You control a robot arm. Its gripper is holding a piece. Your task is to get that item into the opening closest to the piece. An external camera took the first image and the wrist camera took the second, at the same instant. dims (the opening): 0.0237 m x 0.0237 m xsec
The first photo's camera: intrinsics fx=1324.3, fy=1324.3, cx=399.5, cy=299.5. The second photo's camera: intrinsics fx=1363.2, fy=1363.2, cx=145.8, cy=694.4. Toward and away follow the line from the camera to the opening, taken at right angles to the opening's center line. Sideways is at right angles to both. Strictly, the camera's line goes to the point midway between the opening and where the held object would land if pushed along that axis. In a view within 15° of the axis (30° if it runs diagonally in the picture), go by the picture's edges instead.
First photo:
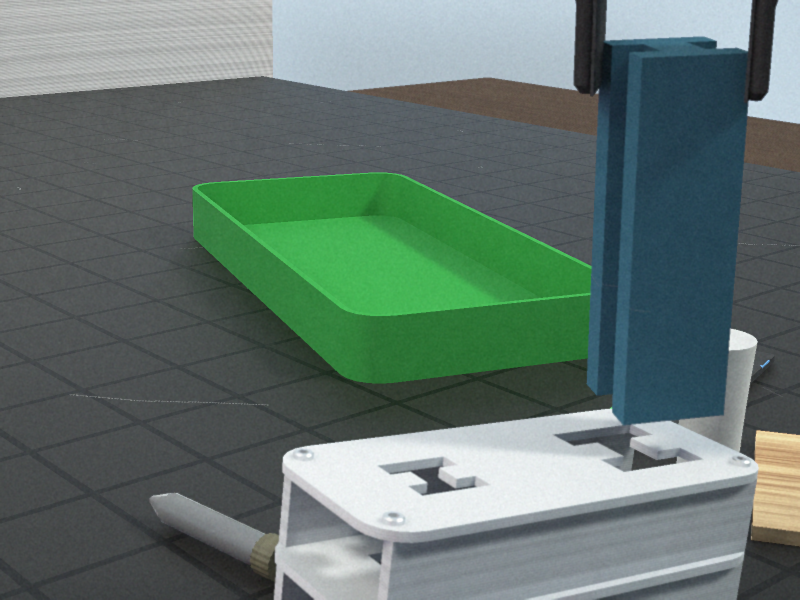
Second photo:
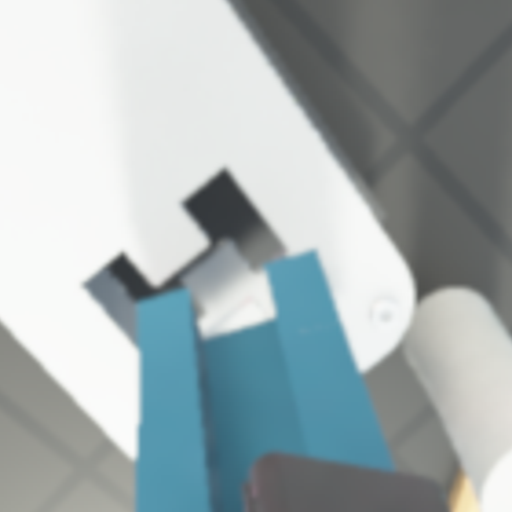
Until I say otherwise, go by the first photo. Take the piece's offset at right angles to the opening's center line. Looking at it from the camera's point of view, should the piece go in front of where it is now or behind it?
front
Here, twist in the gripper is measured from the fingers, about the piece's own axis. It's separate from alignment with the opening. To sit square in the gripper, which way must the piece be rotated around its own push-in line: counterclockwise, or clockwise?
It must be rotated clockwise, by 28 degrees.
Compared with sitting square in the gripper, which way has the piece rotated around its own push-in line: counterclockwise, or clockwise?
It has rotated counterclockwise, by 28 degrees.
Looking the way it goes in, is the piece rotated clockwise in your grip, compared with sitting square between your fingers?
No
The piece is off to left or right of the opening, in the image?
Right
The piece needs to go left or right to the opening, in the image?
Left
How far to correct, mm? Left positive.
4.0 mm
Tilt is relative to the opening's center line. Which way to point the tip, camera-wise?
Toward the camera.
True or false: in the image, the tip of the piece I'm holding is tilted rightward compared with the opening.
True
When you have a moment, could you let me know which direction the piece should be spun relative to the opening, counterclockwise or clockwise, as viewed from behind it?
Counterclockwise
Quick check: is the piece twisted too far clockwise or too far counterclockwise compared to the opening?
clockwise
